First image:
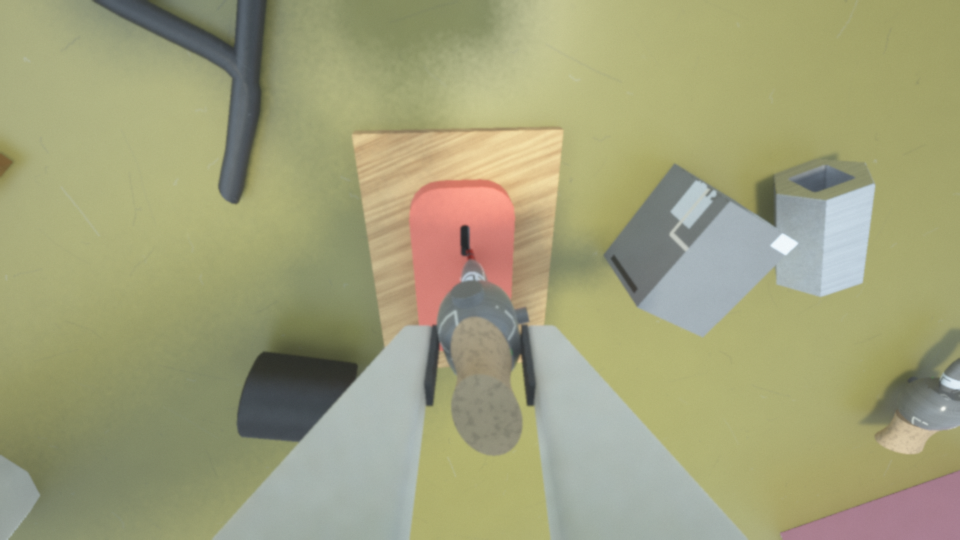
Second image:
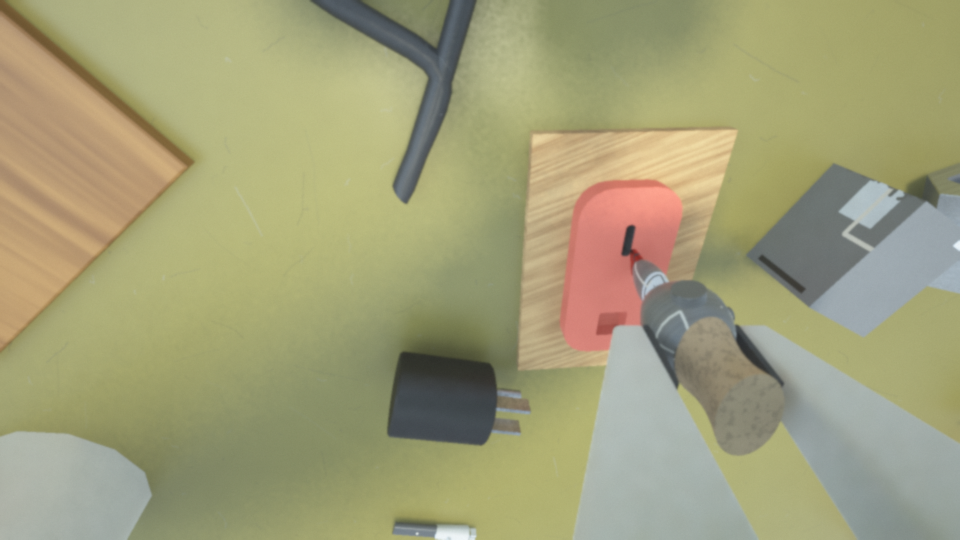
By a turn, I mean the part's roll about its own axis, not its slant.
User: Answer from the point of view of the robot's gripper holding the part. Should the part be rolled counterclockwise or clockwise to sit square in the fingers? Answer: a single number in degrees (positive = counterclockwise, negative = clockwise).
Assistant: -13
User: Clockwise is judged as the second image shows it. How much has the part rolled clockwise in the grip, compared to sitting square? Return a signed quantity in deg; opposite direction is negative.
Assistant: -13
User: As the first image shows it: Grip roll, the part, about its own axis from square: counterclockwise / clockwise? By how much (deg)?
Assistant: 13° counterclockwise
